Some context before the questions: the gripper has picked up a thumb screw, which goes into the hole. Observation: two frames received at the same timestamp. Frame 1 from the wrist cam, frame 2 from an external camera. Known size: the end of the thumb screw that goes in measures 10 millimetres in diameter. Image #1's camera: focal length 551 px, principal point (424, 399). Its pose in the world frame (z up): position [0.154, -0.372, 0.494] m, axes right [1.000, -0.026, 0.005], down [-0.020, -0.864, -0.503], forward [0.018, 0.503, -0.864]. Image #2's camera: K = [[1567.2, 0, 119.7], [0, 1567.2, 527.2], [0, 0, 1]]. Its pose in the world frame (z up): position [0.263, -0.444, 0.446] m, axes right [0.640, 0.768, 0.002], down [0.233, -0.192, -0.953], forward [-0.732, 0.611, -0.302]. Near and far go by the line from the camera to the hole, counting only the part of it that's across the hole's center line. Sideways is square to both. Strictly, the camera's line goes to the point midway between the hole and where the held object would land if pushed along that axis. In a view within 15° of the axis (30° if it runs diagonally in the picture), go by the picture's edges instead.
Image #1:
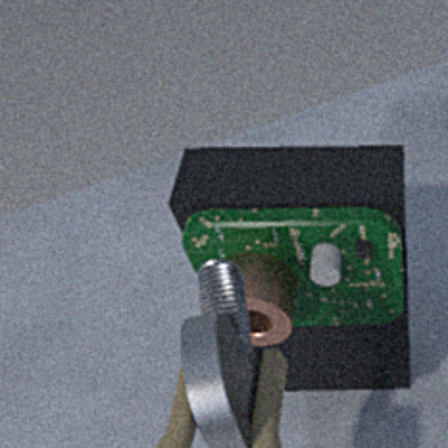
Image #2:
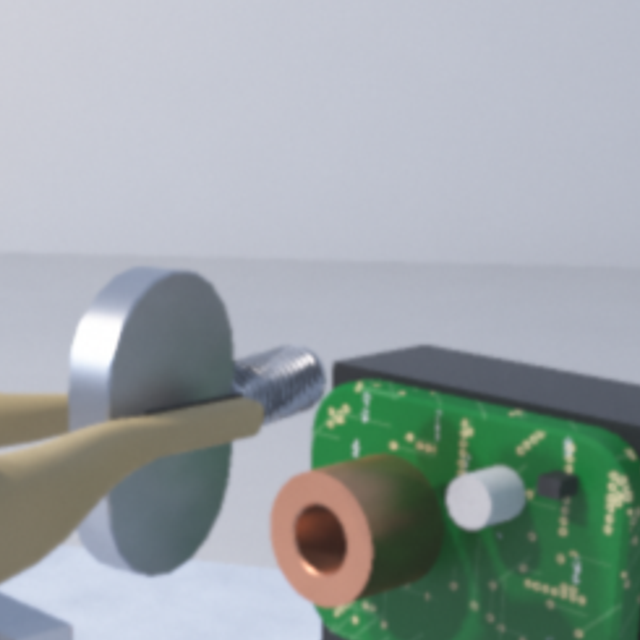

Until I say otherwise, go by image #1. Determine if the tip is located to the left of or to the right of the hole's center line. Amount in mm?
left, 9.5 mm
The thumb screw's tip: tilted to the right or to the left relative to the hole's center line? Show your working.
Tip at (220, 274)
30 mm back along its center line: (231, 381)
If it were straight, that would be at (197, 385)
The difference has a component of 32.8 px to the right
At about 5.27 px/mm, that's 32.8 / 5.27 = 6.2 mm
Its rear end leans asin(6.2 / 30) = 12° that way, so its tip points to the left
Answer: left
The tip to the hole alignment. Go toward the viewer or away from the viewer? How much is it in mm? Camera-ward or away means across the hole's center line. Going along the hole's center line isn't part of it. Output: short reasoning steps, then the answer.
Image #1: tip at (220, 274), hole at (252, 323)
Image #2: tip at (297, 377), hole at (319, 539)
Let g be the gap along the axis, d the offset away from image #1's camera, and s the offset to the right in image #1
s ≈ -9.5 mm
In image #1 it looks -9.5 mm out along the axis: 0.8 g + 0.6 d + 0.02 s = -9.5
In image #2 it looks -23.2 mm across the axis (down is positive): 0.67 d + 0.74 s = -23.2
Solving: g = 6.5 mm, d = -24.1 mm
Answer: away, 24.1 mm
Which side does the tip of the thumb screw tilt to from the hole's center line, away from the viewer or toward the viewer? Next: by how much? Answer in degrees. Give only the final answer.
away, 5 deg
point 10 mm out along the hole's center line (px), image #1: (247, 352)
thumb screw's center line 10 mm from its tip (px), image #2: (260, 389)
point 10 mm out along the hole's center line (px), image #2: (272, 553)
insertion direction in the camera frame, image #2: [0.77, -0.19, 0.61]
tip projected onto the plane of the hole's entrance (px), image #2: (327, 371)
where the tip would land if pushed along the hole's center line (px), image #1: (225, 254)
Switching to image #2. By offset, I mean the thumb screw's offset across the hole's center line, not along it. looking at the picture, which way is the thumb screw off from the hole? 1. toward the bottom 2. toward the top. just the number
2
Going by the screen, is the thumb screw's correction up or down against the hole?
The correction is down on the screen.
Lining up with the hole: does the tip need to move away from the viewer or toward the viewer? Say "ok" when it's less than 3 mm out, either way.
away
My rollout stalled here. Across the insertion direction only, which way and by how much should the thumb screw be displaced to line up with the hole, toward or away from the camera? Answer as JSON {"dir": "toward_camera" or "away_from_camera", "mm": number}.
{"dir": "away_from_camera", "mm": 9.8}
